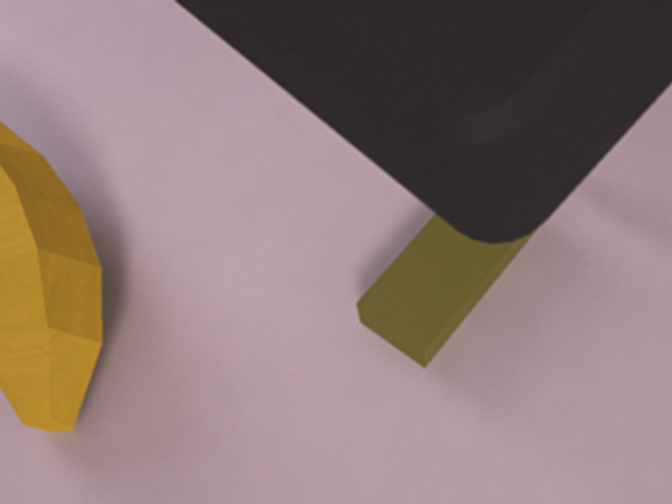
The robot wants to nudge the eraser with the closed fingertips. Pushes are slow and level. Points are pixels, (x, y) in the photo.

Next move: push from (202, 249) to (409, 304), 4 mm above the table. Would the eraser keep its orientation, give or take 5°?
No
